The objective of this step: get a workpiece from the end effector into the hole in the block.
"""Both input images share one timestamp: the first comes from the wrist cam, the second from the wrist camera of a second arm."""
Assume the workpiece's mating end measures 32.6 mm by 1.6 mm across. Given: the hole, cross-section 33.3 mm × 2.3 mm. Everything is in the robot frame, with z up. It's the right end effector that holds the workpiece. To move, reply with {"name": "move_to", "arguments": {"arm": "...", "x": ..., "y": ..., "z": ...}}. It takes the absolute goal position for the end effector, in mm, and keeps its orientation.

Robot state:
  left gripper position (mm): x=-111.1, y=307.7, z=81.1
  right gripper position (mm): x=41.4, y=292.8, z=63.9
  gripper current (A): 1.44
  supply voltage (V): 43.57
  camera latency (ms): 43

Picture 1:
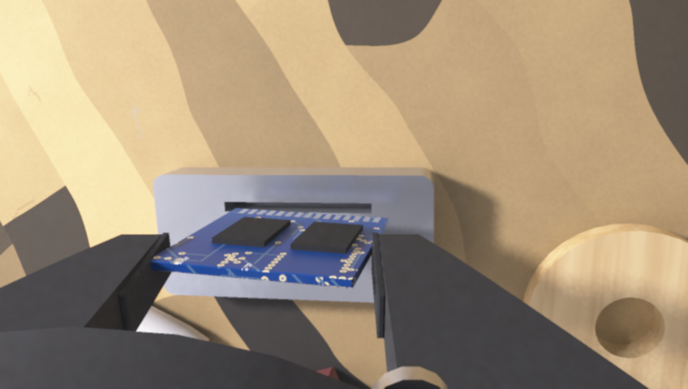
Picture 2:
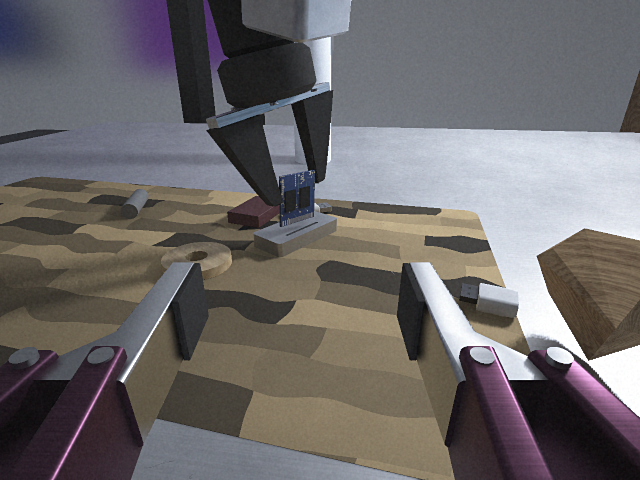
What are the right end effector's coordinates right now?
x=41.4, y=292.8, z=63.9
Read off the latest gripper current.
1.44 A
